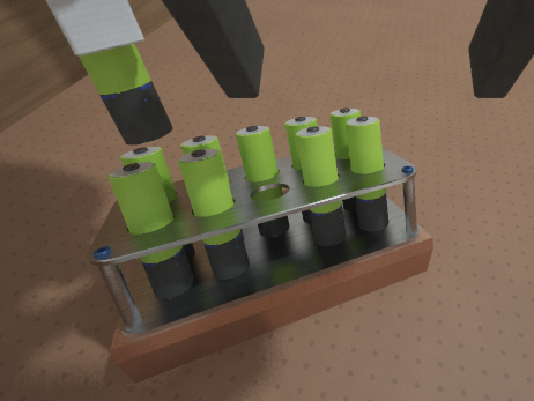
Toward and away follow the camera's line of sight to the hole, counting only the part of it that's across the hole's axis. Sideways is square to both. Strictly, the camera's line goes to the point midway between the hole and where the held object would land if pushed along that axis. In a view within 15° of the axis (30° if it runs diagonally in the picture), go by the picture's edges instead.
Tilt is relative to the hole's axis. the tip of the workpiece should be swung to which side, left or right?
left
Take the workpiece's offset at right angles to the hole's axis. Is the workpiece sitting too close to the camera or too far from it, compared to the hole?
Too close
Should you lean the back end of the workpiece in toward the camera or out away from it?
away
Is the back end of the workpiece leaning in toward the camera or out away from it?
toward
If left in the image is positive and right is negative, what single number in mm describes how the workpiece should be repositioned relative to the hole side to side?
-33.5 mm
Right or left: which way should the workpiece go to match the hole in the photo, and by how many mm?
Right, 33.5 mm
